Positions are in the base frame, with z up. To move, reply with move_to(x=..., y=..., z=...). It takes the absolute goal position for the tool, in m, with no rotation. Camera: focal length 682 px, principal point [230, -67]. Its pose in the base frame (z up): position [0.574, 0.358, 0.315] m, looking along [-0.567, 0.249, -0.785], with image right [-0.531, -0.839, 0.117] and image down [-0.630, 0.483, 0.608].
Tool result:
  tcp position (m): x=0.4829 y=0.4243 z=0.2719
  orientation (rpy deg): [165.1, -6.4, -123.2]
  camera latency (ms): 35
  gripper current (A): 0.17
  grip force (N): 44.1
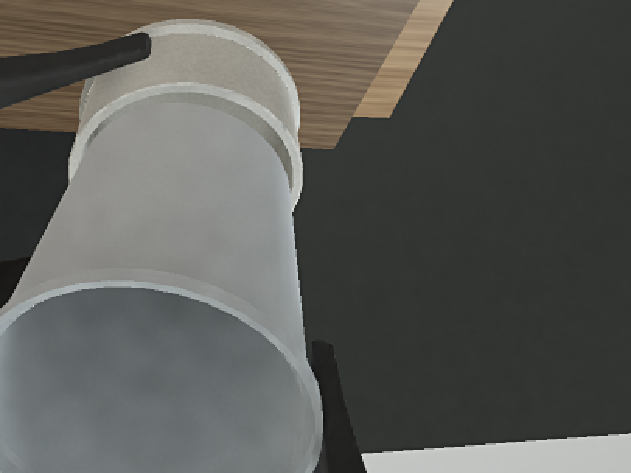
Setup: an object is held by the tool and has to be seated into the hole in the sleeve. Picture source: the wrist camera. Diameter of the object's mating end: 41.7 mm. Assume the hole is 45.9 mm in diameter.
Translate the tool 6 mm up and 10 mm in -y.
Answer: move_to(x=0.4829, y=0.4143, z=0.2779)
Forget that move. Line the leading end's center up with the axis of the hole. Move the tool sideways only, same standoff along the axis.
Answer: move_to(x=0.4781, y=0.4277, z=0.2734)
